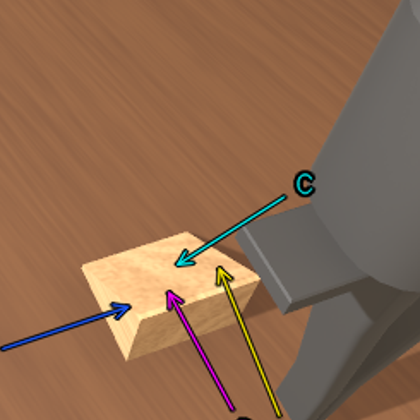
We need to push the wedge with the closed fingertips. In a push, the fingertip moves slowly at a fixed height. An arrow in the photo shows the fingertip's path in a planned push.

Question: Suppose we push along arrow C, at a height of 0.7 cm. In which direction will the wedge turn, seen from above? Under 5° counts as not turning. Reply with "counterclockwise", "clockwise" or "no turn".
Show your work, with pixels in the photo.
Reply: The push goes from (284, 197) to (177, 264).
In the photo, it goes mostly left.
The center of mass is at (169, 293). Projected to the push's height, it's at (167, 299).
The push's line passes above the center of mass.
Pushing left, above the center of mass, turns it counterclockwise.
Answer: counterclockwise
